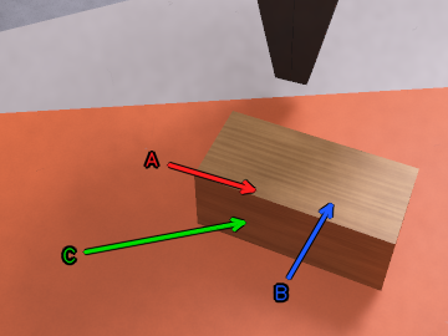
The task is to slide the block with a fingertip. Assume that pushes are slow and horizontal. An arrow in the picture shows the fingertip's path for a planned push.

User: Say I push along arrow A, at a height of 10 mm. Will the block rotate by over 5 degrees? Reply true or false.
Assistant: false
